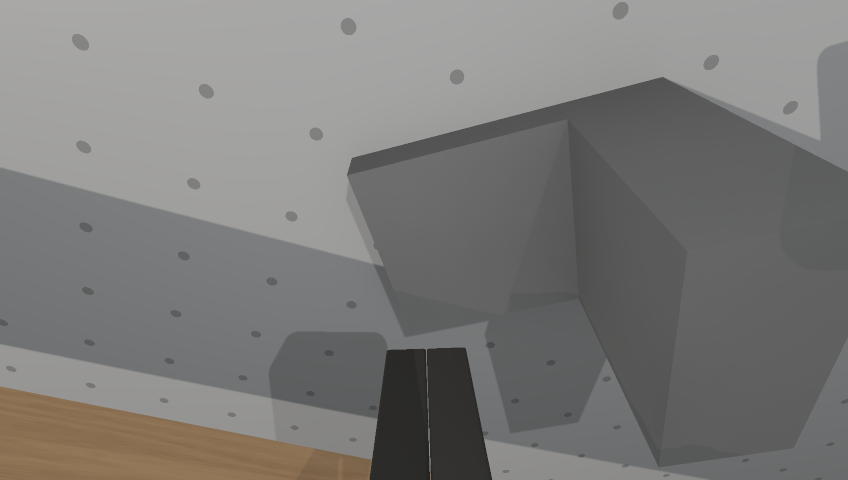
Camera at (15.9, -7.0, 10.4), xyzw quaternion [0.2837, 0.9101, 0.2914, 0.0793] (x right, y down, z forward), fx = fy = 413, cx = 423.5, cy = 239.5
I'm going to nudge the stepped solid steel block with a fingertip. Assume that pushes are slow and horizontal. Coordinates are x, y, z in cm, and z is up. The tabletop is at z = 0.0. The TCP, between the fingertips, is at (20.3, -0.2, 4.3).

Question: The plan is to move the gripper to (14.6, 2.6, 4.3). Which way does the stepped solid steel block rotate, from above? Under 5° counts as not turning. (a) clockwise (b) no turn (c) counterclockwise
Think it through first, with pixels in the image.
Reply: The push goes from (427, 373) to (709, 344).
In the image, it goes mostly right.
The center of mass is at (602, 249). Projected to the push's height, it's at (636, 304).
The push's line passes below the center of mass.
Pushing right, below the center of mass, turns it counterclockwise.
Answer: c

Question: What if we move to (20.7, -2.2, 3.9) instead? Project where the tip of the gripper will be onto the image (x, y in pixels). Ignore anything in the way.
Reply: (361, 319)

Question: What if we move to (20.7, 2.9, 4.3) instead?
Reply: (477, 438)

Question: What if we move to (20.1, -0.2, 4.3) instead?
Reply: (433, 370)
